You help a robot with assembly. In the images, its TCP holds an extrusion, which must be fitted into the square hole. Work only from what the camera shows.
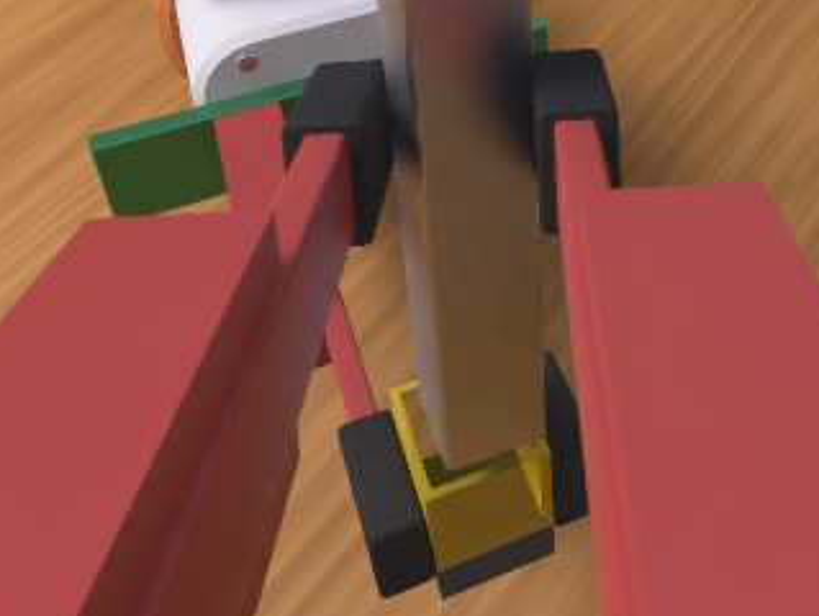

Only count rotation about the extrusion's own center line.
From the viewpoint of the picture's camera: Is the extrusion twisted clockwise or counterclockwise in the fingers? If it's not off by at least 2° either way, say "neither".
Counterclockwise

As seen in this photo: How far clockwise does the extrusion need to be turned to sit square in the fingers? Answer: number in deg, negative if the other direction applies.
19

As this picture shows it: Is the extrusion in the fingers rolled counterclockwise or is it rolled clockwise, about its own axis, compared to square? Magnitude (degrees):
Counterclockwise, 19°

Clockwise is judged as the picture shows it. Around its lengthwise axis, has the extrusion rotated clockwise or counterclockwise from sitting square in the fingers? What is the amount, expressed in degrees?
Counterclockwise, 19°
